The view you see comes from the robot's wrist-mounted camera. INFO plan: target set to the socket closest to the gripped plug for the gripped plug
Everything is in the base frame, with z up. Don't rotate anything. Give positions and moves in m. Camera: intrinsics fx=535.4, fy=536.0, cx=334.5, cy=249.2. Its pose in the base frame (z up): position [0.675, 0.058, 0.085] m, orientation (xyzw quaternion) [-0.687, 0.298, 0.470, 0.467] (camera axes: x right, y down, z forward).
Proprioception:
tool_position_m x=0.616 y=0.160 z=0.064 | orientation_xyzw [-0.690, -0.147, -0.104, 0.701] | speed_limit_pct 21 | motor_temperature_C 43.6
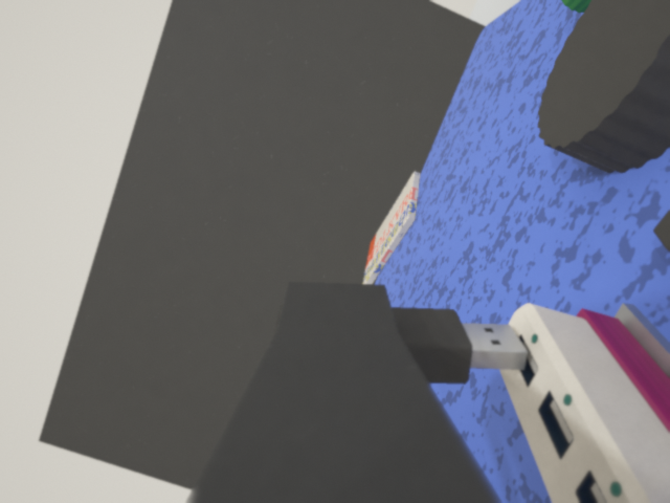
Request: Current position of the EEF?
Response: x=0.616 y=0.160 z=0.064

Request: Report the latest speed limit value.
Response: 21%
